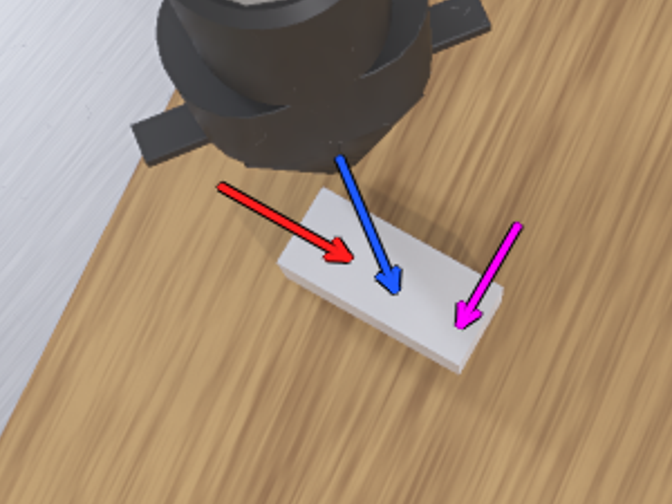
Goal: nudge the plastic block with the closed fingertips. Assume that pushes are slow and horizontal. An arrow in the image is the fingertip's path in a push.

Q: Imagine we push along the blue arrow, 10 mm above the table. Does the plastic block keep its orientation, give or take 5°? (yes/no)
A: no
